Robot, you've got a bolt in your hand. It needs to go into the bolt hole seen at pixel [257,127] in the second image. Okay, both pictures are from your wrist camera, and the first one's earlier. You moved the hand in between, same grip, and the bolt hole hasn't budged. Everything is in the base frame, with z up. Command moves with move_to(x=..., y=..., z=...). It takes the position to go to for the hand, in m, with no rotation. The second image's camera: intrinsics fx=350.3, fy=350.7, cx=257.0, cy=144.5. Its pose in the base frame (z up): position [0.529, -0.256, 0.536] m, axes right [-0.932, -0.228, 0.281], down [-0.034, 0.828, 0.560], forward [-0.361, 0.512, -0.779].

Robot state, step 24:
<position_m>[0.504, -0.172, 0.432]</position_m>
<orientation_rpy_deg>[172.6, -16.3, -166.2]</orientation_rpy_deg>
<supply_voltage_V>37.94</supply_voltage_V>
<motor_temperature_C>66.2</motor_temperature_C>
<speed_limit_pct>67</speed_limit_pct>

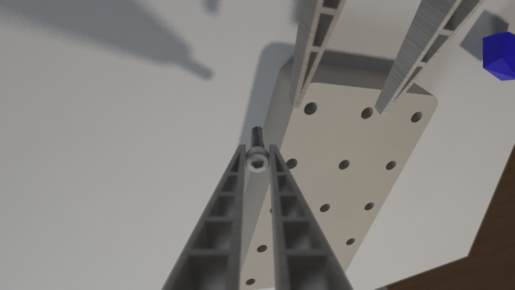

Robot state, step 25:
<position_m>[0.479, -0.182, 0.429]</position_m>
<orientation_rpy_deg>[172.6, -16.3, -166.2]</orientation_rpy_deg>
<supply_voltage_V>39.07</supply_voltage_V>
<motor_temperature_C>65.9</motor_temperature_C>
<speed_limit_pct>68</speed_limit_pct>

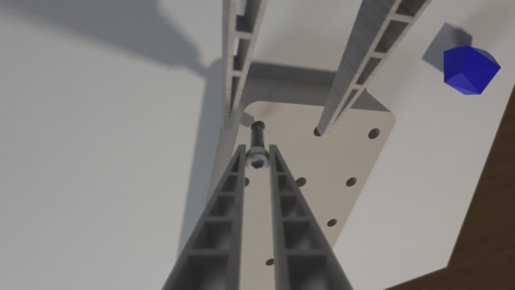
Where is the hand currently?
[0.479, -0.182, 0.429]

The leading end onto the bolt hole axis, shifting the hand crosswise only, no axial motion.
move_to(x=0.477, y=-0.181, z=0.429)

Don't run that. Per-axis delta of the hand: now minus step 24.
[-0.025, -0.010, -0.003]

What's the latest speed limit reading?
68%
